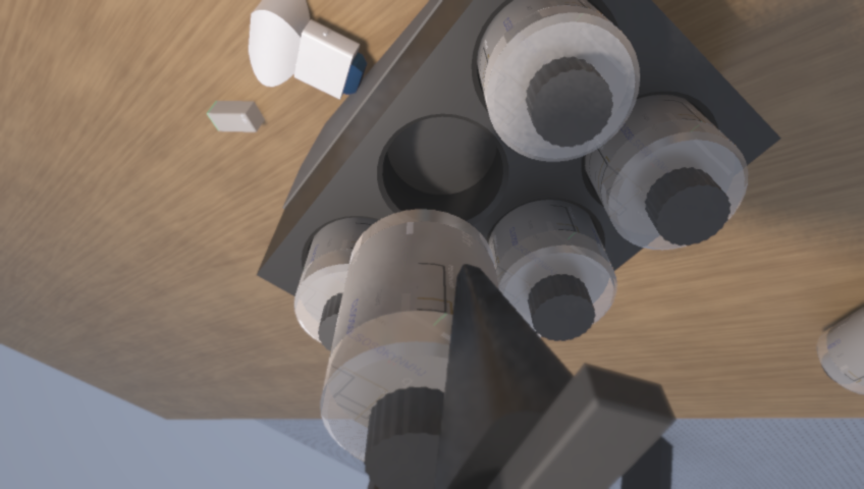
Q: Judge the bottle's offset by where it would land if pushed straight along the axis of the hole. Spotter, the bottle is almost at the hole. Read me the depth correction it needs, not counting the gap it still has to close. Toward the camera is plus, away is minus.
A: +5.4 mm

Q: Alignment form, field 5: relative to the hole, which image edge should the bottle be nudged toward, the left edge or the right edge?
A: Right edge
